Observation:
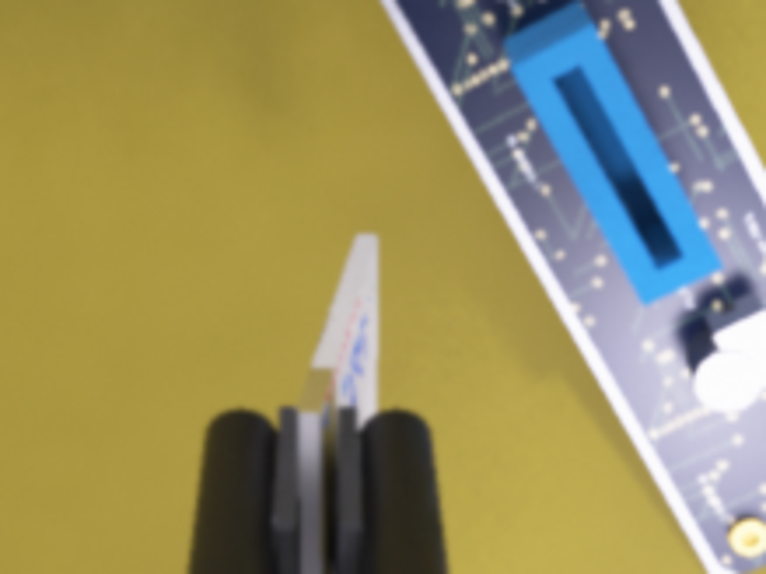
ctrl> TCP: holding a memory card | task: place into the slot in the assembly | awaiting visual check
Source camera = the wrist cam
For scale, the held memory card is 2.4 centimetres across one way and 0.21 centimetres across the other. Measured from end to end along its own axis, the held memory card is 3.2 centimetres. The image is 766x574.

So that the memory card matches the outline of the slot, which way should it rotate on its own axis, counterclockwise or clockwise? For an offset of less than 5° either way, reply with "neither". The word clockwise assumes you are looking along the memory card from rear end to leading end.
Counterclockwise
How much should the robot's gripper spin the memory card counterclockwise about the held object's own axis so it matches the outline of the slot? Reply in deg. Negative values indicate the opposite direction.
30.7
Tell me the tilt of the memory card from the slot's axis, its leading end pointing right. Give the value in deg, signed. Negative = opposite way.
7.3
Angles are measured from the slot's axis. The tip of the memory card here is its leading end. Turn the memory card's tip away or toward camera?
away
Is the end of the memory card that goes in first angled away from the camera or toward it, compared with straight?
toward
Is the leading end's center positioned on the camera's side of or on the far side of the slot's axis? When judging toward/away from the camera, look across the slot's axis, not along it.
Far side
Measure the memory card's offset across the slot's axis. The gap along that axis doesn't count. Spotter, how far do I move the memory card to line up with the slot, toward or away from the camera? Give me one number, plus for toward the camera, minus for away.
+9 mm
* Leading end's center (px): [367, 337]
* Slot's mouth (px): [619, 169]
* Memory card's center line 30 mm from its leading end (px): [314, 518]
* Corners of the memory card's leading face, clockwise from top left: [357, 233], [378, 234], [376, 436], [357, 434]
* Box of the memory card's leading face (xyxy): [357, 233, 378, 436]
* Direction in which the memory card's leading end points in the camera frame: [0.18, -0.40, 0.90]
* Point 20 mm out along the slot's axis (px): [647, 233]
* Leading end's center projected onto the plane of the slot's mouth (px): [372, 282]
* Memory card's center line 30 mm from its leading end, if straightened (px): [354, 489]
